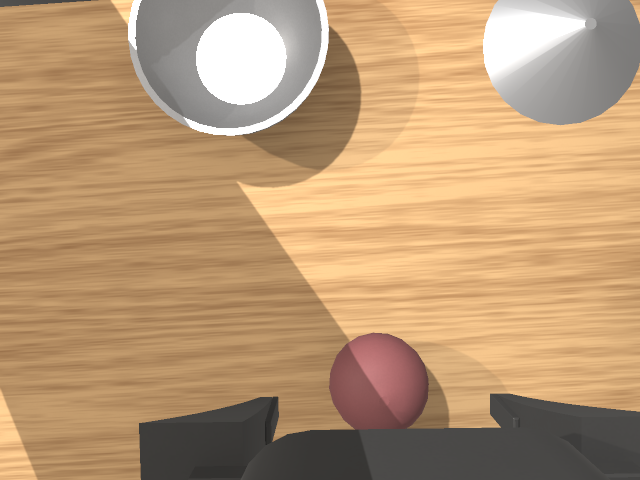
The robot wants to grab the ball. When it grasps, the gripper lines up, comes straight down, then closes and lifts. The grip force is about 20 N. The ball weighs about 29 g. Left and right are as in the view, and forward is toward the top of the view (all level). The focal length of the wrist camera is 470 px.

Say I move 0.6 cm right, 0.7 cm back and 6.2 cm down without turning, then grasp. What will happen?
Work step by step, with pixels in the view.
Open fingertips: [304, 370] and [456, 367]
Their height above the table: 1.7 cm
Way in: clear.
The fingers overlap it by 2.8 cm from their tips.
Width at the pads: 4.4 cm
Once gripped, the pads press on it about 10° from head-on.
Weight: about 29 g
Center of mass: [378, 383], 0.5 cm horizontally from the middle of where it's gripped
The pads can hold that.
Answer: It's held firmly, and lifts cleanly.

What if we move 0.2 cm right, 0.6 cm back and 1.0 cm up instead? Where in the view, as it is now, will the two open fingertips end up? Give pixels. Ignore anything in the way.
[282, 436] and [507, 434]

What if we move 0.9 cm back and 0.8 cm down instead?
[281, 422] and [481, 420]
